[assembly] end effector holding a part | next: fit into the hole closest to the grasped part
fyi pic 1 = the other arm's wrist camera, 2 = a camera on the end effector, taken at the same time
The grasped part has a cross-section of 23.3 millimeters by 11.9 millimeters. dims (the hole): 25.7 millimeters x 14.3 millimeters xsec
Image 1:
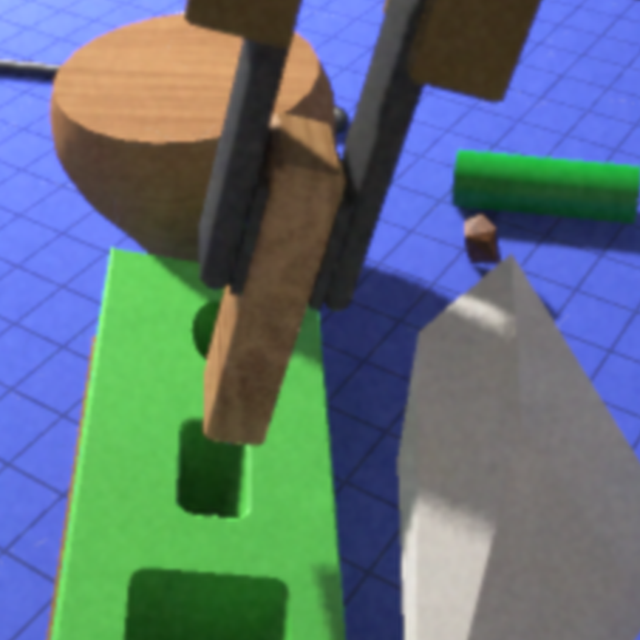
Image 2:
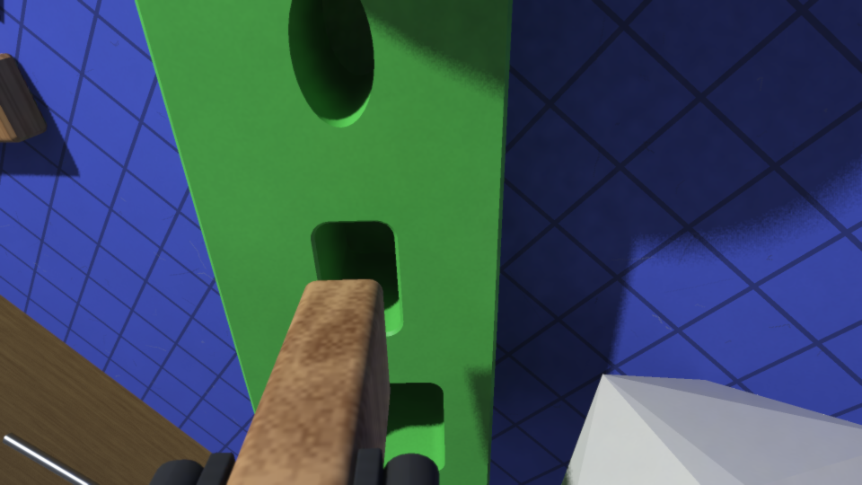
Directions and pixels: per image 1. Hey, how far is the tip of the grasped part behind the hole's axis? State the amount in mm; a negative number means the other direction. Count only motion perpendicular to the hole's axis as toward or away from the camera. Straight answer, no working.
1
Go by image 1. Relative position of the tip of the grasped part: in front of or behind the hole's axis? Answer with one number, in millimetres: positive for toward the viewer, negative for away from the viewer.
-1
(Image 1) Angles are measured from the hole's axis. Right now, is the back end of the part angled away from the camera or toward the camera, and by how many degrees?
Away from the camera, 7 degrees
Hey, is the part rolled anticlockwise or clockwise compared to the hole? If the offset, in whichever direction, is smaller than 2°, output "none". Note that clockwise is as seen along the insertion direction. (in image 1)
none
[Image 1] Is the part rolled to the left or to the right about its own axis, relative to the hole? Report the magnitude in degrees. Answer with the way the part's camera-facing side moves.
0°
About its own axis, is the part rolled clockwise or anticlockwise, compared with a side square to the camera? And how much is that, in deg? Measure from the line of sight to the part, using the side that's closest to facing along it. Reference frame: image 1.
11° anticlockwise
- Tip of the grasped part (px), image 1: (232, 409)
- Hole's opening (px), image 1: (214, 466)
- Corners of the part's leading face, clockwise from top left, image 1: (209, 374), (253, 381), (257, 446), (209, 440)
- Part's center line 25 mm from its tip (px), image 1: (261, 309)
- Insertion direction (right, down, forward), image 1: [-0.32, 0.71, 0.63]
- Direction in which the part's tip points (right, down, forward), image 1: [-0.31, 0.79, 0.53]
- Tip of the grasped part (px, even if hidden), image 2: (350, 340)
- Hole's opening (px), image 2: (359, 282)
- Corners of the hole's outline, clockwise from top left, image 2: (311, 224), (393, 222), (401, 334), (329, 335)
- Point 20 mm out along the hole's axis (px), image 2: (345, 358)
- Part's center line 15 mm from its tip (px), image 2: (336, 403)
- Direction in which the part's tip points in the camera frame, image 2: [-0.01, -0.42, 0.91]
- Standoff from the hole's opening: 17 mm
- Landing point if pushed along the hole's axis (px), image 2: (361, 278)
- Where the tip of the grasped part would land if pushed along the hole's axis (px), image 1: (216, 462)
